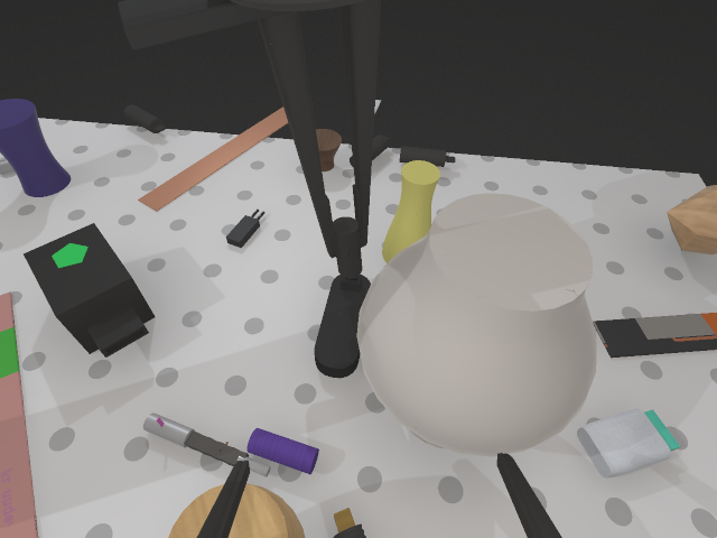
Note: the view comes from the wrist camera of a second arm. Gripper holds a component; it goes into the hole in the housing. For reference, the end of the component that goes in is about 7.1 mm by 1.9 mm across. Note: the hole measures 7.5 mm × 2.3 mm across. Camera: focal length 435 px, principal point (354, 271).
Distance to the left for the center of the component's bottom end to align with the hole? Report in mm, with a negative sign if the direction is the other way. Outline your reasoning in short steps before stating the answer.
Tip at (351, 277), hole at (351, 278)
Gap along the axis ≈ 0.4 mm
Pushed straight in, it lands at (351, 278)
Its miss has a component of 0.2 px to the right
Scale that way ≈ 1.7 px/mm
Offset = 0.2 / 1.7 = 0.1 mm
Final answer: +0.1
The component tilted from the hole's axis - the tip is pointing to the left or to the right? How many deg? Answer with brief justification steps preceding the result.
Tip at (351, 277)
30 mm back along its center line: (347, 244)
If it were straight, that would be at (352, 242)
The difference has a component of 4.8 px to the left
At about 1.88 px/mm, that's 4.8 / 1.88 = 2.6 mm
Its top leans asin(2.6 / 30) = 5° that way, so its tip points to the right
Final answer: Right, 5°
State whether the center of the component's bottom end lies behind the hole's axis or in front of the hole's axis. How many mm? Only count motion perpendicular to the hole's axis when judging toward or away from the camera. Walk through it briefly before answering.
Tip at (351, 277), hole at (351, 278)
Gap along the axis ≈ 0.4 mm
Pushed straight in, it lands at (351, 278)
Its miss has a component of 0.1 px toward the viewer
Scale that way ≈ 1.32 px/mm
Offset = 0.1 / 1.32 = 0.1 mm
Final answer: In front, 0.1 mm
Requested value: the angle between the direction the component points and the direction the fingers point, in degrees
0°
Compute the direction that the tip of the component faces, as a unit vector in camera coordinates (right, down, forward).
[0.07, 0.61, 0.79]
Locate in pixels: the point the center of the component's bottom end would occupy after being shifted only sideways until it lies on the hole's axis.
(351, 277)
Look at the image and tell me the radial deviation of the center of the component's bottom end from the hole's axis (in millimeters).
0.1 mm
